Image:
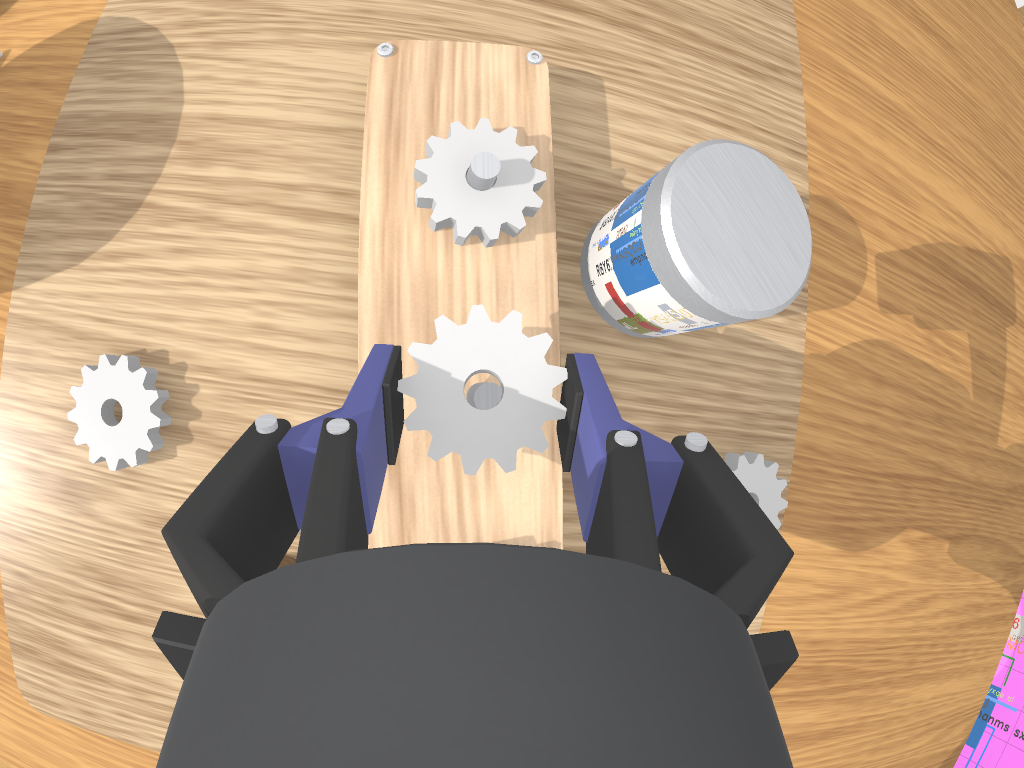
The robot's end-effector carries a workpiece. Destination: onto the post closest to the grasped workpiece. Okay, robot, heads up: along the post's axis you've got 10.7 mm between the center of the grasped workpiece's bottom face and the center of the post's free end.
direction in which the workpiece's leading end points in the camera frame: [-0.07, 0.06, 1.00]
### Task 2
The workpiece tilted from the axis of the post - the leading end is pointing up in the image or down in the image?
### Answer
down
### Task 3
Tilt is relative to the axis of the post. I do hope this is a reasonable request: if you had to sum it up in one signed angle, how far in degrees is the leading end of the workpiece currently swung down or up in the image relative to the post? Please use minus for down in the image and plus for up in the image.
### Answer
-3.3°
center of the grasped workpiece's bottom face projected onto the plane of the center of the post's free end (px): (477, 391)
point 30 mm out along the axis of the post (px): (509, 401)
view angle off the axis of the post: 8.9°
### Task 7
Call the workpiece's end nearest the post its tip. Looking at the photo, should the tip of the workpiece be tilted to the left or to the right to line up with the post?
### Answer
To the left.
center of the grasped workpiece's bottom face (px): (483, 391)
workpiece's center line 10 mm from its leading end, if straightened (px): (488, 392)
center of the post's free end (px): (489, 398)
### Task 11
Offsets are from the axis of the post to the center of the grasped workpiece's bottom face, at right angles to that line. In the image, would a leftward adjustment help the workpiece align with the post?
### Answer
No
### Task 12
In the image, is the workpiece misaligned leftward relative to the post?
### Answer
Yes
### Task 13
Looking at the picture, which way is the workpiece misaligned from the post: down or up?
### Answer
Up
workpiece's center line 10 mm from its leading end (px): (483, 389)
